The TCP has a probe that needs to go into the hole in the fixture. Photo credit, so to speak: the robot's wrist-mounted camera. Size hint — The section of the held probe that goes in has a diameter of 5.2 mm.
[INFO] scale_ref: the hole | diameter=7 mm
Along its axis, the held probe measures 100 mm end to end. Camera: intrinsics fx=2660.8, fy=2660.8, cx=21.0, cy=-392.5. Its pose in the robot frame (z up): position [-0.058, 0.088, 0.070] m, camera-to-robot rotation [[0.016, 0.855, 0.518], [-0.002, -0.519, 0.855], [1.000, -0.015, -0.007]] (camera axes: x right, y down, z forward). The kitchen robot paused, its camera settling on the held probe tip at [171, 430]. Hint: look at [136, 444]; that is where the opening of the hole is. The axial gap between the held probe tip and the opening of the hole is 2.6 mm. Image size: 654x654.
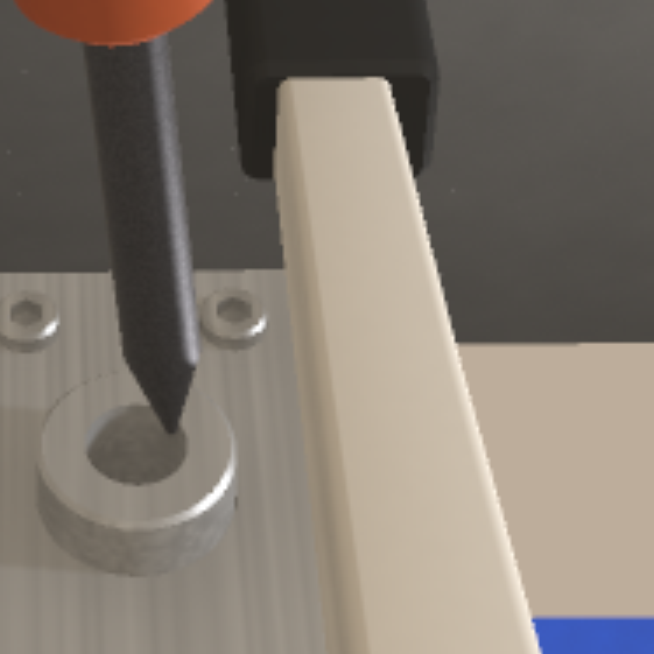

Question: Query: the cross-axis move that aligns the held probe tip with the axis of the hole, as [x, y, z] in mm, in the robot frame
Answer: [0.0, 1.1, -2.3]
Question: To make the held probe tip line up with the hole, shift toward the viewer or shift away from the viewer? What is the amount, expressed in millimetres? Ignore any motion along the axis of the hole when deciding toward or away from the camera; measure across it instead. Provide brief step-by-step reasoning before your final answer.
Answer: Tip at [171, 430], hole at [136, 444]
Gap along the axis ≈ 2.6 mm
Pushed straight in, it lands at [170, 456]
Its miss has a component of 11.4 px toward the viewer
Scale that way ≈ 11.69 px/mm
Offset = 11.4 / 11.69 = 1.0 mm
=> Away, 1.0 mm
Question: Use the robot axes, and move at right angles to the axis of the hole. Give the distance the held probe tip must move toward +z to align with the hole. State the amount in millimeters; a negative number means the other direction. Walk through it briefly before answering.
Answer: Move to the right ≈ -2.3 mm, along [0.00, -0.06, 1.00]
Move away from the viewer ≈ 1.0 mm, along [0.00, 1.00, 0.06]
z: -2.3 × 1.0 + 1.0 × 0.06 = -2.2 mm
=> -2.2
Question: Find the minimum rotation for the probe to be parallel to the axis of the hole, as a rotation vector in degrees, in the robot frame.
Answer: [0, 5, 0]
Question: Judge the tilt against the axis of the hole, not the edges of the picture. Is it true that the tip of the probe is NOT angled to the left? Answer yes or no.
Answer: yes
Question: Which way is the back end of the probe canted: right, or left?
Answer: It's canted left.
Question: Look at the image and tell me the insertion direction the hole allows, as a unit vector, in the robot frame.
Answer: [1.00, 0.00, 0.00]
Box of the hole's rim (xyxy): [85, 404, 187, 485]
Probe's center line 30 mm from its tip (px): [130, 91]
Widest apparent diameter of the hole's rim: 103 px
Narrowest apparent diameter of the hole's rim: 80 px
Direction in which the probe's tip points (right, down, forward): [0.11, 0.85, 0.52]
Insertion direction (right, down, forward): [0.02, 0.85, 0.52]
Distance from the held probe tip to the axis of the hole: 2.5 mm
